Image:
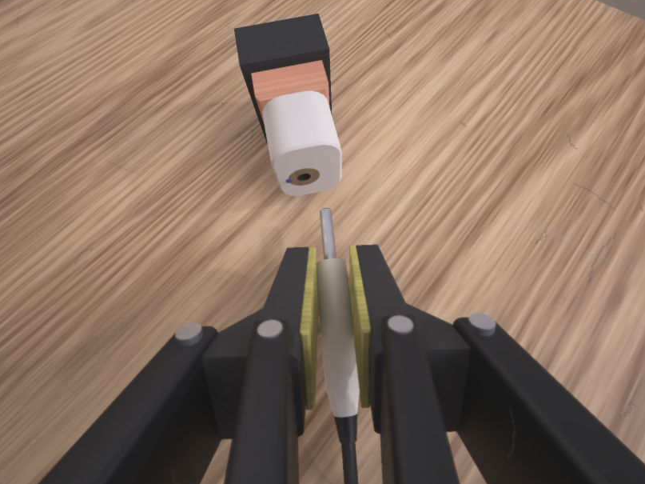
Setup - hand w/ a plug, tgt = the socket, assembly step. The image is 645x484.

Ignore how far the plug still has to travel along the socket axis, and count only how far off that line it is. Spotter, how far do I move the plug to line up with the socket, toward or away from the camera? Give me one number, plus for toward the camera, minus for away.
+8 mm
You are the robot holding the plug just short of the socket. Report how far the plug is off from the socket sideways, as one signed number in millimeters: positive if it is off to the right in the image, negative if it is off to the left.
+4 mm
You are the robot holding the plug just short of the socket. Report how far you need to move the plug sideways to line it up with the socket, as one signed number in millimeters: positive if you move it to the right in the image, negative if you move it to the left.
-4 mm
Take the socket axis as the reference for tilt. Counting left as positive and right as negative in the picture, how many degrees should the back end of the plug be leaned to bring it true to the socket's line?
-7°
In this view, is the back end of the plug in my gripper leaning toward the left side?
Yes
